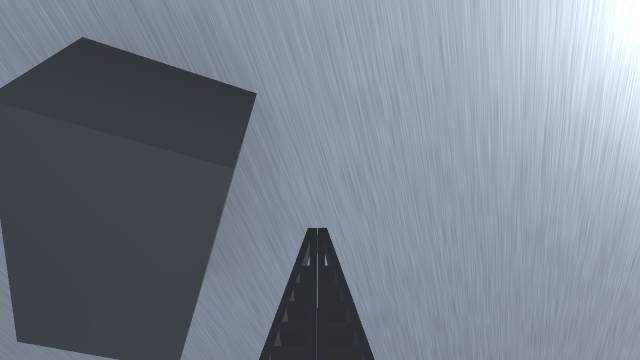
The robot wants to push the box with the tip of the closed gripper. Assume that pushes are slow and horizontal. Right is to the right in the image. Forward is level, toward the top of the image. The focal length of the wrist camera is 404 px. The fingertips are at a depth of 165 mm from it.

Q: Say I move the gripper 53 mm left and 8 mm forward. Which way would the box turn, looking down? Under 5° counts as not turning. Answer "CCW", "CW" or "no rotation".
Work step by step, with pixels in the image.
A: The push goes from (317, 232) to (182, 217).
In the image, it goes mostly left.
The center of mass is at (134, 220). Projected to the push's height, it's at (141, 208).
The push's line passes through the center of mass.
Pushing left, through the center of mass, slides it with almost no turn.
Answer: no rotation
